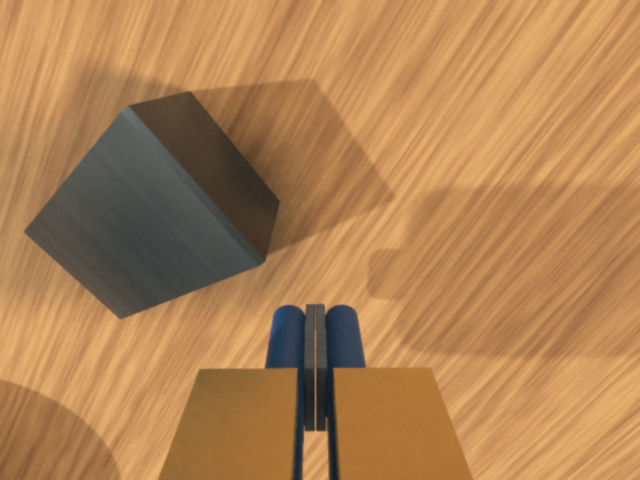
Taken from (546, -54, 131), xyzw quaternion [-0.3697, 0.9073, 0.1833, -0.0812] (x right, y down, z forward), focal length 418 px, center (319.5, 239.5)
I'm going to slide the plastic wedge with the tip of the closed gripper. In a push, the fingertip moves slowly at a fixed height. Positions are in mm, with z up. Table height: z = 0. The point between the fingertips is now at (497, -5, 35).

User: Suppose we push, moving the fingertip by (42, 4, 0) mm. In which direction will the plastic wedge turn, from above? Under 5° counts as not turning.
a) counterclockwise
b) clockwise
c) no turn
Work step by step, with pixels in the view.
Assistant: The push goes from (315, 332) to (185, 244).
In the view, it goes mostly left.
The center of mass is at (161, 212). Projected to the push's height, it's at (134, 238).
The push's line passes above the center of mass.
Pushing left, above the center of mass, turns it counterclockwise.
Answer: a
